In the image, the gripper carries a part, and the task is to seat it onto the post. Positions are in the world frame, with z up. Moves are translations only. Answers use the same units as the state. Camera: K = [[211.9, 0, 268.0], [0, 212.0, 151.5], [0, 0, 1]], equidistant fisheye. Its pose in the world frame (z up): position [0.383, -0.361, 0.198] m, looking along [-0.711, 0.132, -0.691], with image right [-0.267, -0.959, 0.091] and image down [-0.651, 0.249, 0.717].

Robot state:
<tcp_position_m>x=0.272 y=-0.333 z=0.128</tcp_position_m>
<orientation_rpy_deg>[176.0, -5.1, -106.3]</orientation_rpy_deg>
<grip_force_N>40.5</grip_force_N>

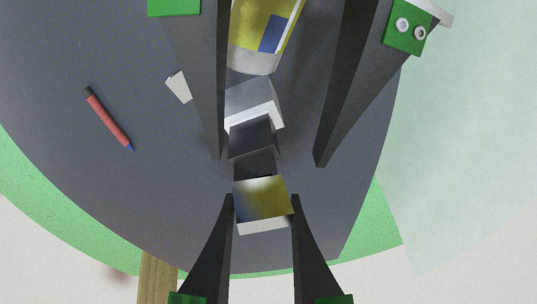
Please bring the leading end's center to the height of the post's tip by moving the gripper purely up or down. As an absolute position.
x=0.272 y=-0.333 z=0.125
